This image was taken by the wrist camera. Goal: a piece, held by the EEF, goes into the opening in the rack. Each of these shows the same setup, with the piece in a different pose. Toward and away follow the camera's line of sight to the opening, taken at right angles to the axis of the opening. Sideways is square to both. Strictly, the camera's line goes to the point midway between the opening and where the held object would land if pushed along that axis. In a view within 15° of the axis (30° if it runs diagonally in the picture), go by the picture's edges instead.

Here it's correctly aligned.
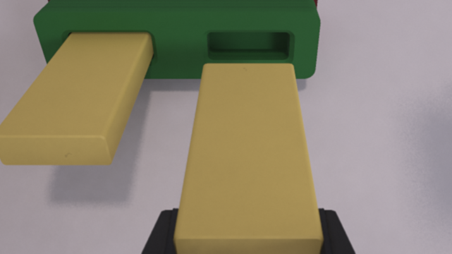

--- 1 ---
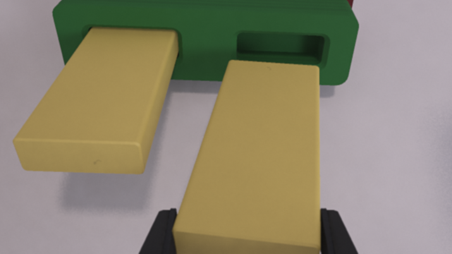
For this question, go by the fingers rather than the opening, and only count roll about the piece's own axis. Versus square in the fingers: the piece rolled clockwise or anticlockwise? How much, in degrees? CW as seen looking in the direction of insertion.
0.0°

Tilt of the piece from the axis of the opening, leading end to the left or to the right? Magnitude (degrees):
Right, 7.7°

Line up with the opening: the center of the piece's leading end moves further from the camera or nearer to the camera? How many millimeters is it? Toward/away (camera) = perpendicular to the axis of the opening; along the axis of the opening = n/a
Nearer, 2.5 mm

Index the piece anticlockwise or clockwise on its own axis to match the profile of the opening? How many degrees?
Clockwise, 2.5°
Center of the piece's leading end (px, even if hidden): [273, 75]
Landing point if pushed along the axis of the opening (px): [271, 57]

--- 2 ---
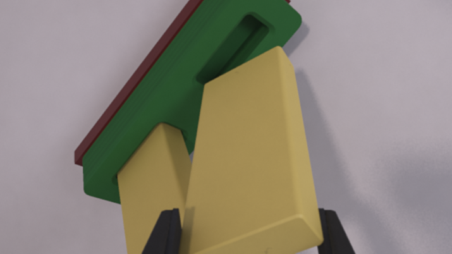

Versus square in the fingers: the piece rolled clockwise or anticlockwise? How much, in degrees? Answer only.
Anticlockwise, 31.4°

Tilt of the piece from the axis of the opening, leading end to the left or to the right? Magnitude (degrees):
Right, 17.0°

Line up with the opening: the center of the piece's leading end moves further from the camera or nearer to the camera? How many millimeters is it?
Nearer, 2.2 mm

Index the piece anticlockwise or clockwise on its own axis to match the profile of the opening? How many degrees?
Anticlockwise, 16.5°
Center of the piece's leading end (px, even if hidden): [248, 76]
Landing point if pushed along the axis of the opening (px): [237, 59]
